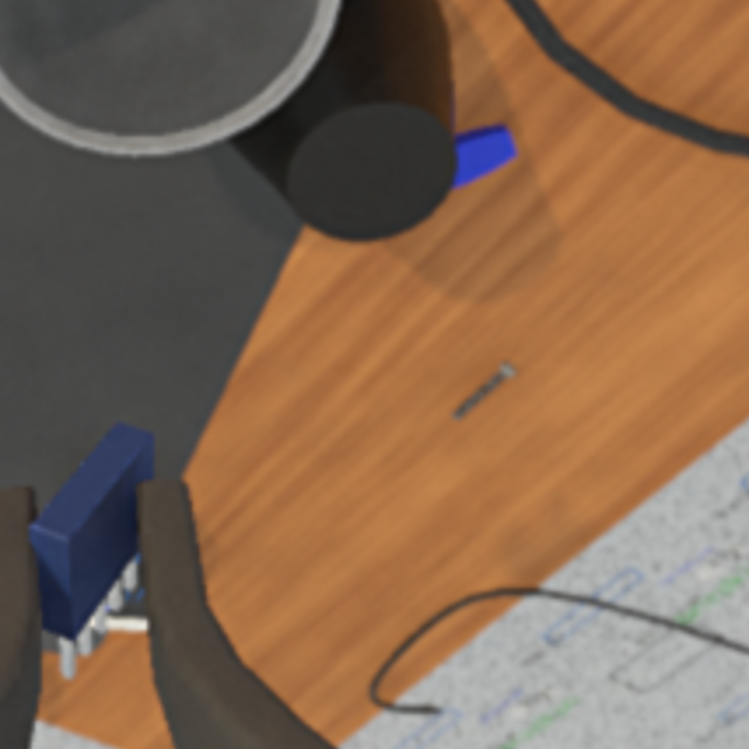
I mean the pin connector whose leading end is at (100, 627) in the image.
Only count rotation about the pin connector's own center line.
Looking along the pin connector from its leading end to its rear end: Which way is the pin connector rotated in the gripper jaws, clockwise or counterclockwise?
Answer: Counterclockwise
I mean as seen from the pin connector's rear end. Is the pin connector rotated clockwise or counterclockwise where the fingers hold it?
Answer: Clockwise
